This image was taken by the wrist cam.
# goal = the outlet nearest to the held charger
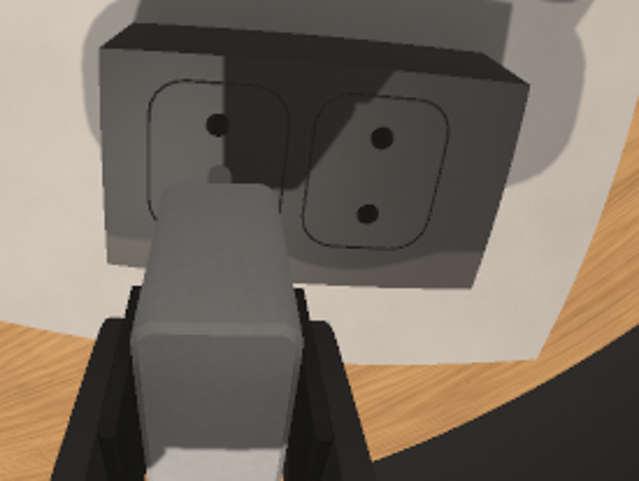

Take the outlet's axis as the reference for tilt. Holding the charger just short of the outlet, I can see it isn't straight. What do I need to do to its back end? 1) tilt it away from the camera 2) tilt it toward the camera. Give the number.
1
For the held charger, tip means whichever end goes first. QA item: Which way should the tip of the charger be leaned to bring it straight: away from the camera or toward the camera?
The tip should be leaned 2° toward the camera.
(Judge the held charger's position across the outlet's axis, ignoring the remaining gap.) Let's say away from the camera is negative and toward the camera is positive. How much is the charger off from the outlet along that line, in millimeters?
-4.2 mm
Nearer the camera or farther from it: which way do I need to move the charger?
Nearer the camera.
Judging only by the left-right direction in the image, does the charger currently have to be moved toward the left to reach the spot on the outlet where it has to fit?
Yes
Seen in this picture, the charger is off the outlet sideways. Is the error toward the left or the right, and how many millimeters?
Toward the right, 2.7 mm
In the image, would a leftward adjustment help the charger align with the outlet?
Yes
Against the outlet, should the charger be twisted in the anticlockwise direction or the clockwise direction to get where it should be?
clockwise
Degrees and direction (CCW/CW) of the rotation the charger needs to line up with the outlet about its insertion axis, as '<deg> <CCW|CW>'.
2 CW
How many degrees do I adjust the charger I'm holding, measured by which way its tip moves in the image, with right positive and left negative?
4°
